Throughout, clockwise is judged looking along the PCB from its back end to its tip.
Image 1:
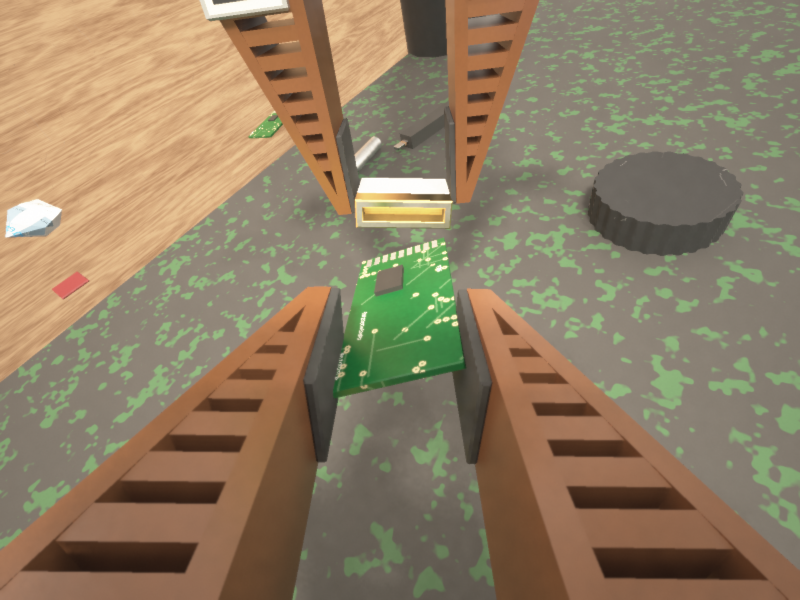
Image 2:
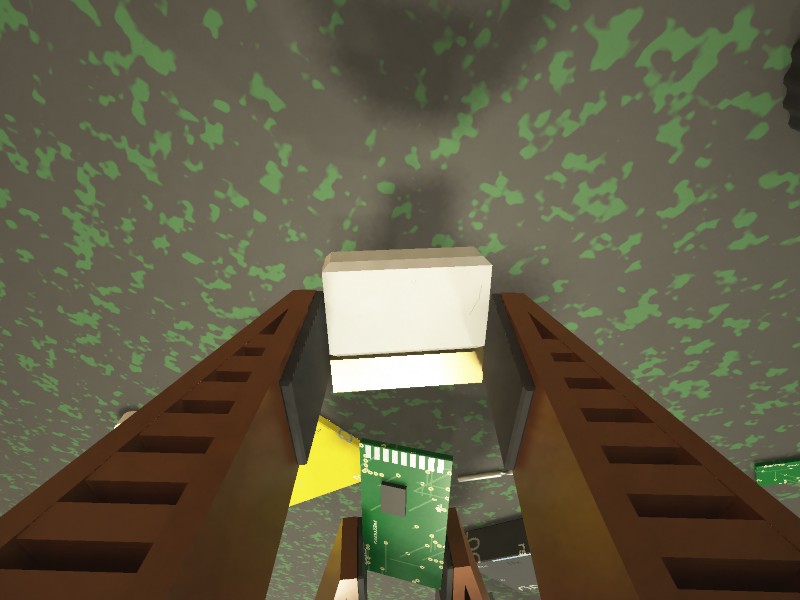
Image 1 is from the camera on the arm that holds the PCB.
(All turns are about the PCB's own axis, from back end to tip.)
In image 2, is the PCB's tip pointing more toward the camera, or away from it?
Toward
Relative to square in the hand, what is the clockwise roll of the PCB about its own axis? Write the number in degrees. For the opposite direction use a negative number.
-20
